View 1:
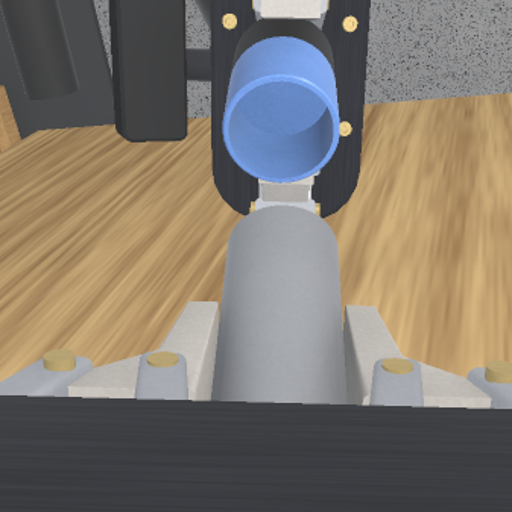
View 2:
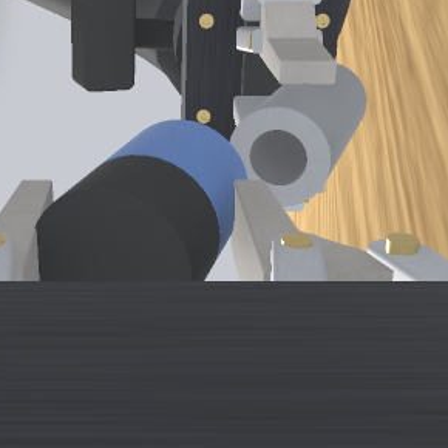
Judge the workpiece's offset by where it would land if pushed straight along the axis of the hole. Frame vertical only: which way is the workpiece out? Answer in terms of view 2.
Toward the bottom

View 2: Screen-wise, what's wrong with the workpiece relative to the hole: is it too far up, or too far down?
It's too far down on the screen.

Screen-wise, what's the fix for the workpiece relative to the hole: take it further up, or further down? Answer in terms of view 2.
Take it further up on the screen.

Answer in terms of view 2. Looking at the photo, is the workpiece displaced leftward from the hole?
No

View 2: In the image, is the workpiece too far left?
No

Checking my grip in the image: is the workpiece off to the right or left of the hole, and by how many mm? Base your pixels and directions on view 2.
Right, 15.0 mm

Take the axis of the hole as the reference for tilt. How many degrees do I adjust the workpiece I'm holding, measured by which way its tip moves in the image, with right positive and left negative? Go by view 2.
4°

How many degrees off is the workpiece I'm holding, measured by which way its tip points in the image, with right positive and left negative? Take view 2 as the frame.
-4°

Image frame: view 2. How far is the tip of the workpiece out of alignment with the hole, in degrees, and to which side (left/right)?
4 degrees, left
